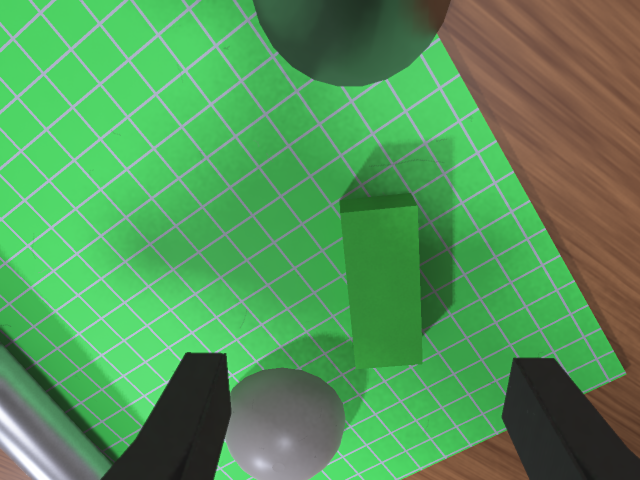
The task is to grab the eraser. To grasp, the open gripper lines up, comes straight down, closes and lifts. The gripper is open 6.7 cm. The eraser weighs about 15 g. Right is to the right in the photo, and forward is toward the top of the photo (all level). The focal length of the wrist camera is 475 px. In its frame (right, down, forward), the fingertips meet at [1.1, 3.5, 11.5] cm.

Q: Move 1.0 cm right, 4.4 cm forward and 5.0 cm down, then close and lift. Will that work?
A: No.

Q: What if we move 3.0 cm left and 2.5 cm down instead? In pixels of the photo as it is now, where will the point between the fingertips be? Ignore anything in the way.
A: [258, 326]

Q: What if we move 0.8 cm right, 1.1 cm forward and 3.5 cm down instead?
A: [387, 279]

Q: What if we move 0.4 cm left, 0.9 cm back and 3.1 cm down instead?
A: [345, 340]

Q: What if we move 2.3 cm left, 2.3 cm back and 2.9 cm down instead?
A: [284, 382]
